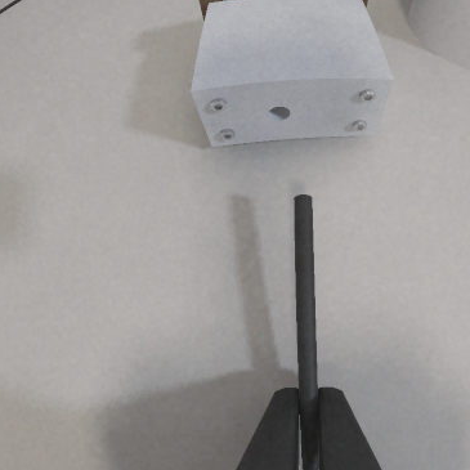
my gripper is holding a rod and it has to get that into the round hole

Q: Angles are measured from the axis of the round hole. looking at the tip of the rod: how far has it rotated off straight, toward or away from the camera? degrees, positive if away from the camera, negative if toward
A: -7°
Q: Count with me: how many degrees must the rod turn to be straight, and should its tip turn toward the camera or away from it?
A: 7 degrees, away from the camera.
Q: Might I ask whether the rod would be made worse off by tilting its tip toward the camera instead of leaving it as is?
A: Yes
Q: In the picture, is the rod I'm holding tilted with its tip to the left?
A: No
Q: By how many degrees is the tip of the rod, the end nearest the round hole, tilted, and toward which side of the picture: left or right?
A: 4° to the right
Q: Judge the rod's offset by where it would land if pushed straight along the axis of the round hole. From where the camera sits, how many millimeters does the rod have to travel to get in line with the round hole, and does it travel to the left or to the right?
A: 3.9 mm, to the left
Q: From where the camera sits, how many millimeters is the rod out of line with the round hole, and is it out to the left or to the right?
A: 3.9 mm, to the right
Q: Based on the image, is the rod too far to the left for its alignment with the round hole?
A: No
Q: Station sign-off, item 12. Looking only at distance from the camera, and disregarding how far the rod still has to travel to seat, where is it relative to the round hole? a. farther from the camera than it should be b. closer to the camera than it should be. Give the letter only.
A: a
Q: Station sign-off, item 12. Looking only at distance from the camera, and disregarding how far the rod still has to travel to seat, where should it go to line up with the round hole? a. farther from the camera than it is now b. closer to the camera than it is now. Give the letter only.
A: b
